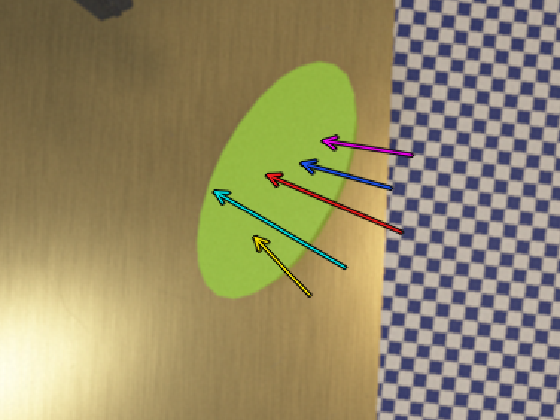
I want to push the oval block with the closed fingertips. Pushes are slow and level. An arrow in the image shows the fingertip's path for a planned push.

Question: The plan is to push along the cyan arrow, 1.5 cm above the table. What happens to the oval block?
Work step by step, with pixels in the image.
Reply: The push goes from (344, 267) to (215, 191).
In the image, it goes mostly left.
The center of mass is at (280, 181).
The push's line passes below the center of mass.
Pushing left, below the center of mass, turns it clockwise.
Answer: It slides, and turns clockwise by about 50° (seen from above).
